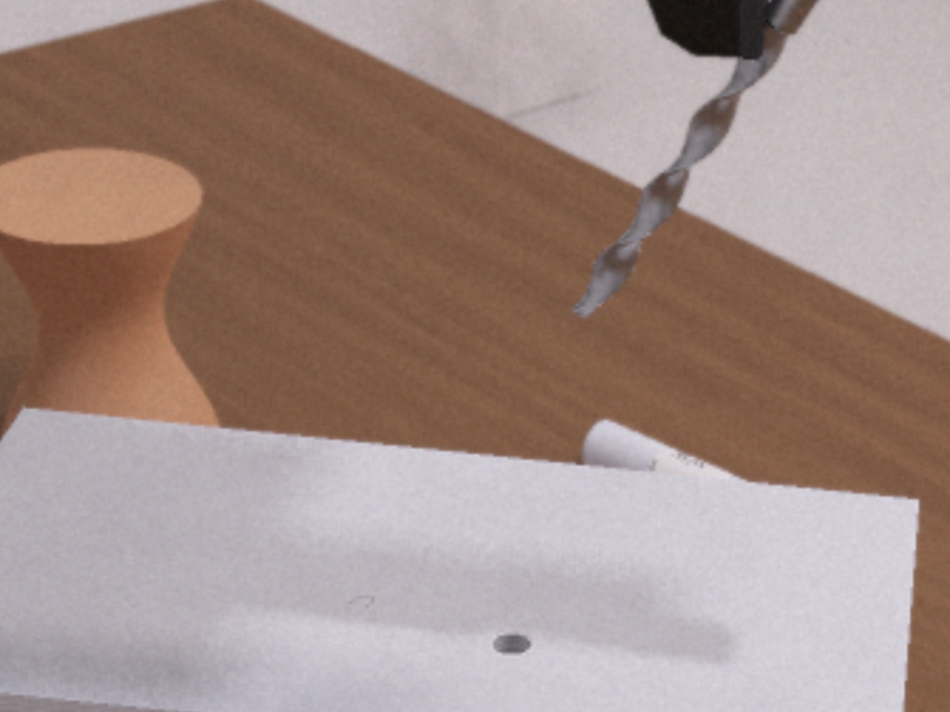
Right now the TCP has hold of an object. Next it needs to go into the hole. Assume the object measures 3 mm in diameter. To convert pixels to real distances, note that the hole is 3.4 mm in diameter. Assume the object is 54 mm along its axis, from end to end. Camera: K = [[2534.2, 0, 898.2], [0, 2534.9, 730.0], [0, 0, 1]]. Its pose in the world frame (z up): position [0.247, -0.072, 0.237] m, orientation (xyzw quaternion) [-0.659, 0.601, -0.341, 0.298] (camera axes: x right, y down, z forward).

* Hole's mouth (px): (511,642)
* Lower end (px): (584,310)
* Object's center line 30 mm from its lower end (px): (780,20)
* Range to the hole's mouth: 23.0 cm
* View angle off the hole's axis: 55 degrees
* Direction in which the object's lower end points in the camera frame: [-0.56, 0.64, 0.53]
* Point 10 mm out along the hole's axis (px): (511,548)
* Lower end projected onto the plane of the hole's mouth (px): (577,653)
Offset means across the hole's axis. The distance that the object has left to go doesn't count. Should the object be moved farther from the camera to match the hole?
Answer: Yes
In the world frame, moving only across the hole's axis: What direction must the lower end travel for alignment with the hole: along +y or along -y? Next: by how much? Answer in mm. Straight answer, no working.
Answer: +y, 6.0 mm
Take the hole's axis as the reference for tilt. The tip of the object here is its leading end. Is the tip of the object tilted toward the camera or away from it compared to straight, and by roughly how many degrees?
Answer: Away from the camera, 6°
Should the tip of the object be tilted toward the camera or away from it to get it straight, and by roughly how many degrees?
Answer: Toward the camera, 6°
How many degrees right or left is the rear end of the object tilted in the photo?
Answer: 28° right.
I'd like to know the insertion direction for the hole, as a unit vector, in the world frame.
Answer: [0.00, 0.00, -1.00]
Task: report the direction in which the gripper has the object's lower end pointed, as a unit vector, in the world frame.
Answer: [0.02, 0.48, -0.88]
